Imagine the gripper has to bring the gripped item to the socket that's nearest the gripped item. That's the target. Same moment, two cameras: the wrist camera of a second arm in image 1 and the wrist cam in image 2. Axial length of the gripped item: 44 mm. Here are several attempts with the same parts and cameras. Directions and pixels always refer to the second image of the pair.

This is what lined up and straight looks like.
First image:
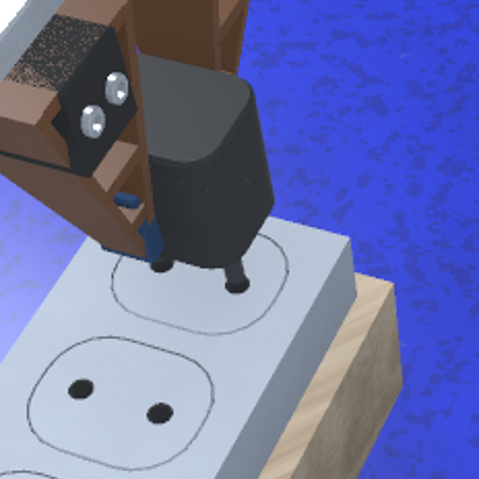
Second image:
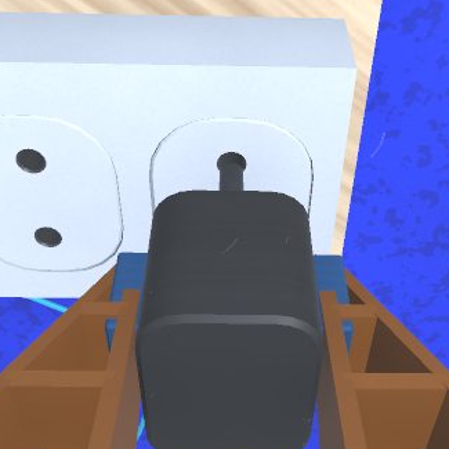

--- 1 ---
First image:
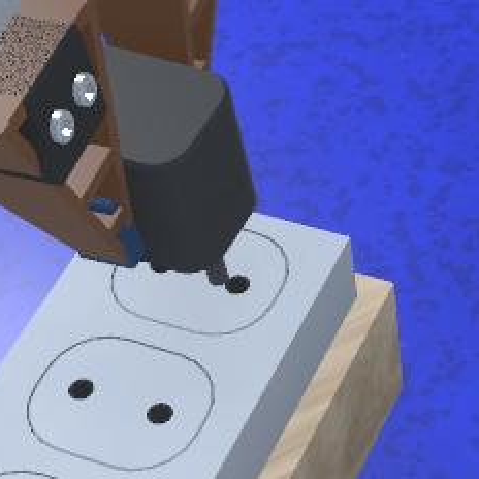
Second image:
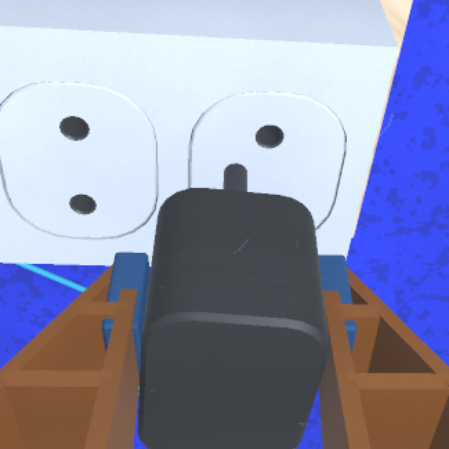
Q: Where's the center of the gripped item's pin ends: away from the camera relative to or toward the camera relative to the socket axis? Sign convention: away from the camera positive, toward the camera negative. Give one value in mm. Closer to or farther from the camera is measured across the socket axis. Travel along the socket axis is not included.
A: +0.4
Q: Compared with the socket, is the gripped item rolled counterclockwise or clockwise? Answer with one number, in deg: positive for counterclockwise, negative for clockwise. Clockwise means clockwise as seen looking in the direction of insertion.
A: -3
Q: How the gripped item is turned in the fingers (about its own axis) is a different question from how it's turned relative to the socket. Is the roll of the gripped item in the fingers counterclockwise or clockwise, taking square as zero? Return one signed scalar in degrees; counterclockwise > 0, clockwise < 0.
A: -6
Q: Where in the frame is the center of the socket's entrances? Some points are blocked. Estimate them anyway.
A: x=264, y=175
